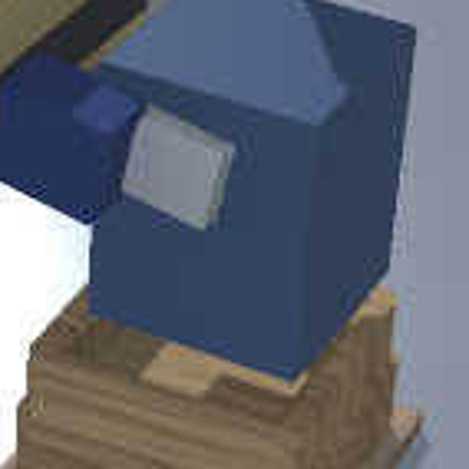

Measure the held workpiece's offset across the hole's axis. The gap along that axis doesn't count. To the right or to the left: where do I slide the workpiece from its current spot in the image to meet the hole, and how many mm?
To the left, 4.9 mm
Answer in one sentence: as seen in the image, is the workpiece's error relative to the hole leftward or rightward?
Its error is rightward.
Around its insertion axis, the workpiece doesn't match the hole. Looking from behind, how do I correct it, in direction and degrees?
Counter-clockwise by 3°
